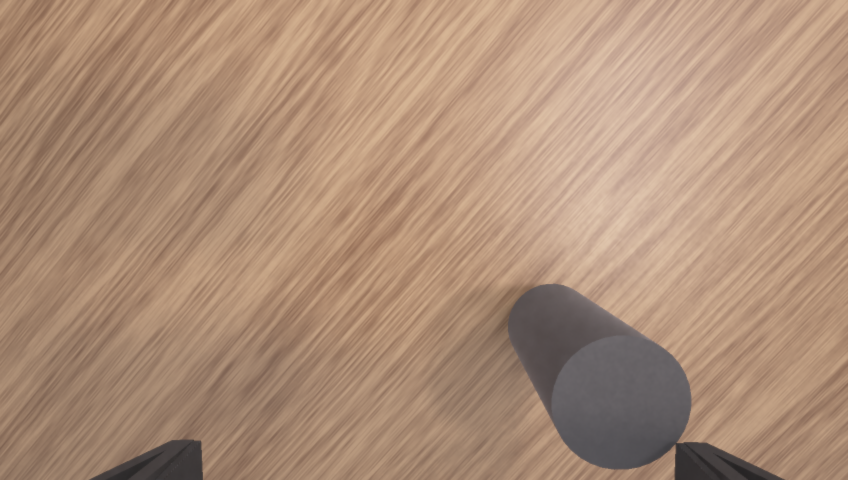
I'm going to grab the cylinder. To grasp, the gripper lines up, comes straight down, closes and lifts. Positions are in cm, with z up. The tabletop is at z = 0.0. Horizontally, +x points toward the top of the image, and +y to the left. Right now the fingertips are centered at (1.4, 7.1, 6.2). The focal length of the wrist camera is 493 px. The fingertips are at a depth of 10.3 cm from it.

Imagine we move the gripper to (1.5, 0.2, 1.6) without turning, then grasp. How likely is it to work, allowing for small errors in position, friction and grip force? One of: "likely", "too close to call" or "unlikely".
too close to call

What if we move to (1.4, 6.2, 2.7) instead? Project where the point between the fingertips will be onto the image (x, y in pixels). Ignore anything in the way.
(469, 398)

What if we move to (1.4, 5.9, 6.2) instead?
(494, 466)
